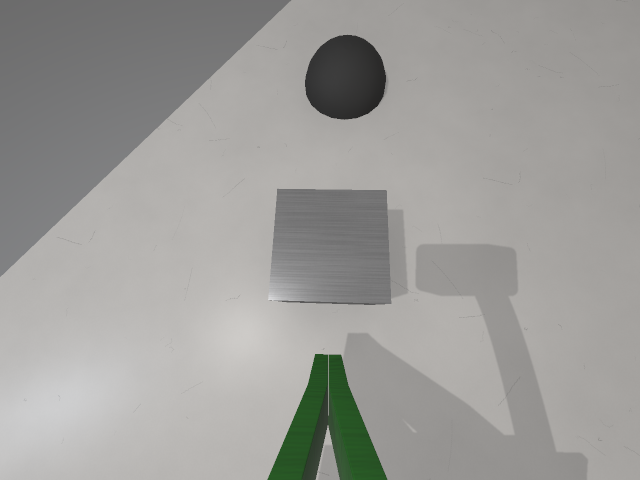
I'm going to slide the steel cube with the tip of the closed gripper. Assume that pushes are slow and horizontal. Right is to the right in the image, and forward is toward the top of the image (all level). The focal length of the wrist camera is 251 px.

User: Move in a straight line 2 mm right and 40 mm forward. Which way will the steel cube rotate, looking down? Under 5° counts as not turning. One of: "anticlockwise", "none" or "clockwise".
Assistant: none

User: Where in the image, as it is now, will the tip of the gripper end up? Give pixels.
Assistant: (330, 287)
